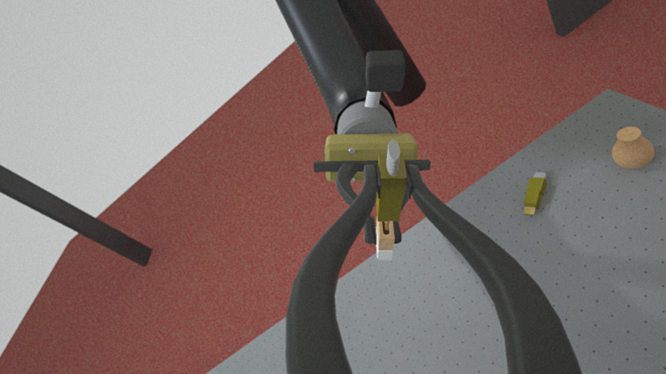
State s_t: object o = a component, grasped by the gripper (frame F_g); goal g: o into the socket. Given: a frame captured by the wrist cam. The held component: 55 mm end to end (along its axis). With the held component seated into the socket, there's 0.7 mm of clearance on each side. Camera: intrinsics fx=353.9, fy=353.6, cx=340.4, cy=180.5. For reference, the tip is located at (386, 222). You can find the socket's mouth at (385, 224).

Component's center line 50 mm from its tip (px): (393, 157)
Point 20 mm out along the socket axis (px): (388, 201)
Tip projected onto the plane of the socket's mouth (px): (385, 224)
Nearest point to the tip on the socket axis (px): (386, 222)
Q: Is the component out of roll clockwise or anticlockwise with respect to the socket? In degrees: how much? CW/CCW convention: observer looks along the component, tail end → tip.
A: 0°
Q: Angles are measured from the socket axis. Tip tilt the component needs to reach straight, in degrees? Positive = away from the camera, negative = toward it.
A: -3°
